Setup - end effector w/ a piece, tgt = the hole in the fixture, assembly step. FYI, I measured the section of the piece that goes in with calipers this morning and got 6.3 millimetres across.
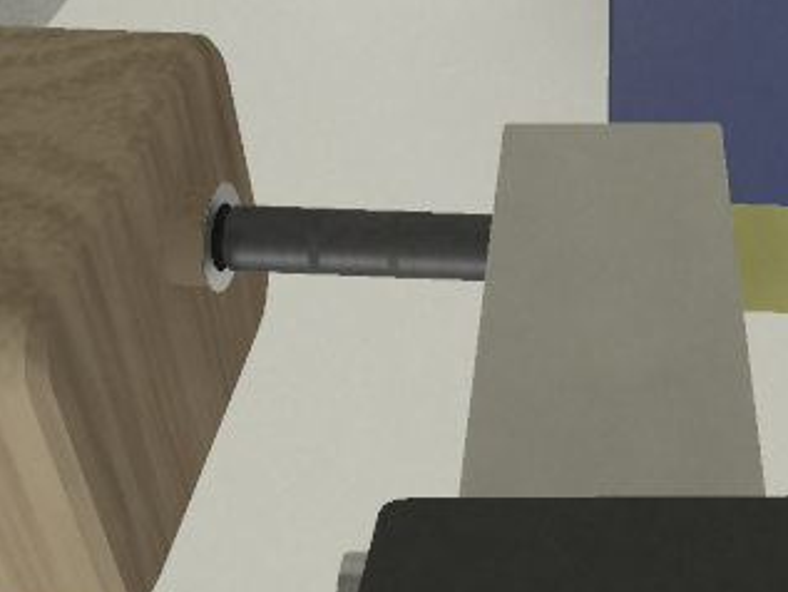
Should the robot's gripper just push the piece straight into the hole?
Yes. It's lined up and straight, so slide it straight in.
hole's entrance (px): (222, 237)
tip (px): (224, 237)
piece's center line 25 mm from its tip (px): (484, 247)
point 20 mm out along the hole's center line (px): (430, 246)
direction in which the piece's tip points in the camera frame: [-1.00, -0.03, 0.04]
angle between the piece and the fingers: 86 deg
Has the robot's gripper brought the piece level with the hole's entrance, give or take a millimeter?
yes
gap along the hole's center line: 0.2 mm
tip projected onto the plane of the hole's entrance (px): (223, 237)
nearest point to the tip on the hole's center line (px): (224, 237)
